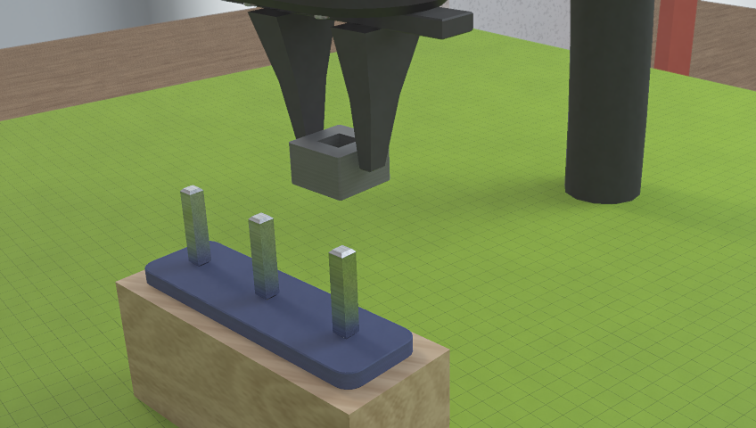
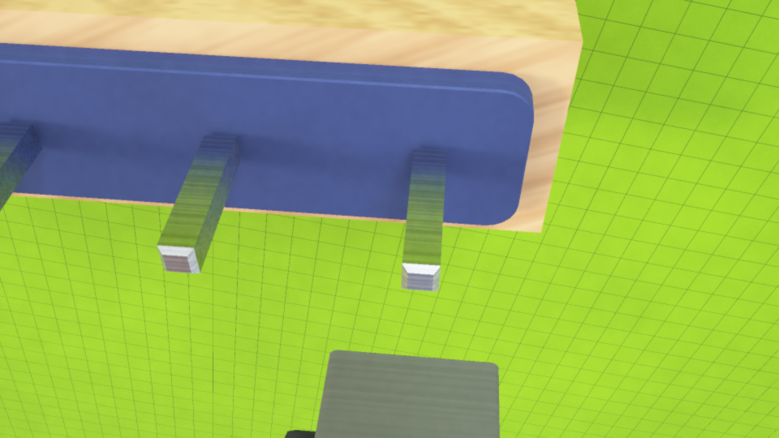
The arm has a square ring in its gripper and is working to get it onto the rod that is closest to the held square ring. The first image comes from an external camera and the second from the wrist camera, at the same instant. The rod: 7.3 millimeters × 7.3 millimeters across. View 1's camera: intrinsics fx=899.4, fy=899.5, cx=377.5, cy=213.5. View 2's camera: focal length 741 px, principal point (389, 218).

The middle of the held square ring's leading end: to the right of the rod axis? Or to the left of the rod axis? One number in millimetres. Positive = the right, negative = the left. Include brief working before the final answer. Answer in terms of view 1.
Leading end at (340, 181), rod at (342, 249)
Gap along the axis ≈ 26.6 mm
Pushed straight on, it lands at (344, 248)
Its miss has a component of 2.1 px to the right
Scale that way ≈ 2.69 px/mm
Offset = 2.1 / 2.69 = 0.8 mm
Final answer: 0.8

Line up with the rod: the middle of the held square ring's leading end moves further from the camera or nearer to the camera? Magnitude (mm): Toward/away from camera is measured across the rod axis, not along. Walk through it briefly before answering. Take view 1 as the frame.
View 1: leading end at (340, 181), rod at (342, 249)
View 2: leading end at (411, 401), rod at (420, 282)
Let g be the gap along the axis, d the offset away from view 1's camera, and s the offset to the right in view 1
s ≈ 0.8 mm
In view 1 it looks 24.2 mm out along the axis: 0.9 g + 0.44 d = 24.2
In view 2 it looks 19.4 mm out along the axis: 0.76 g - 0.44 d - 0.48 s = 19.4
Solving: g = 26.5 mm, d = 0.8 mm
Final answer: nearer, 0.8 mm
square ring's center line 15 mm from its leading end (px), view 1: (338, 142)
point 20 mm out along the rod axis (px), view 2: (413, 370)
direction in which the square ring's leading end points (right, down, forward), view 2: [0.09, -0.70, 0.71]
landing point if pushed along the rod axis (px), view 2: (420, 278)
